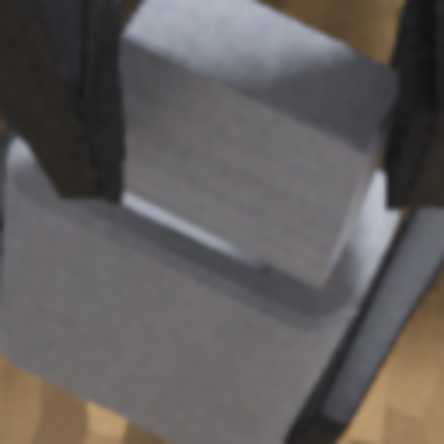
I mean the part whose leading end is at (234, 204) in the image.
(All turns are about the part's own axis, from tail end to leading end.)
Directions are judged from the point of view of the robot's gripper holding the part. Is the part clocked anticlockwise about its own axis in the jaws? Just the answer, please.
No
